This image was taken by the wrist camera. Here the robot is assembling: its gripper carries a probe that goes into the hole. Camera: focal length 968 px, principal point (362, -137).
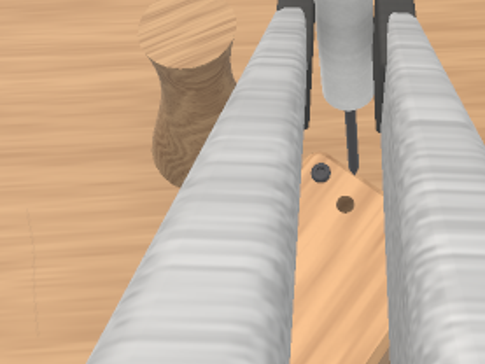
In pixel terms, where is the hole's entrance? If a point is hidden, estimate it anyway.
(345, 204)
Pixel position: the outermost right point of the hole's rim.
(354, 204)
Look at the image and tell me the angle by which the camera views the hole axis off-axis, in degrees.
26
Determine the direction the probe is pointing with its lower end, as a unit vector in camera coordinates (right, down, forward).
[0.03, 0.72, 0.69]
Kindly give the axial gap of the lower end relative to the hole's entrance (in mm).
15.0
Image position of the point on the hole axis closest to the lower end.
(345, 169)
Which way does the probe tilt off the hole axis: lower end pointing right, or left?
Right
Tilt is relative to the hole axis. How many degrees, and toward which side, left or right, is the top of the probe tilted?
3 degrees, left
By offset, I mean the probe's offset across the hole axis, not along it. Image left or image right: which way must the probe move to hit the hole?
Image left
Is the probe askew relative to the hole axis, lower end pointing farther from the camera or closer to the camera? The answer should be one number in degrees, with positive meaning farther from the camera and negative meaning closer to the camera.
0
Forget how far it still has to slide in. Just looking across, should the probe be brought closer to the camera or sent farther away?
farther away
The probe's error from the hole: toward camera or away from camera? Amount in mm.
Toward camera, 1.1 mm.
